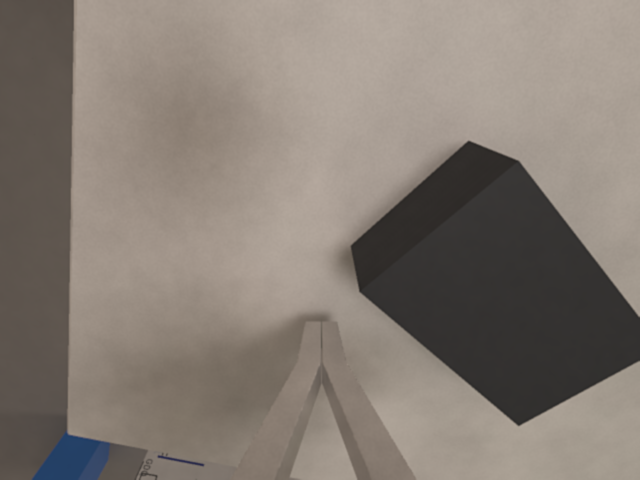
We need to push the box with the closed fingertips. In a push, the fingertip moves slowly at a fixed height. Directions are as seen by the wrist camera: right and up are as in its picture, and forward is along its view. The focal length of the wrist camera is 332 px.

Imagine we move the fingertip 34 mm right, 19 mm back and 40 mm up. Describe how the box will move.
It slides, and turns clockwise by about 30° (seen from above).
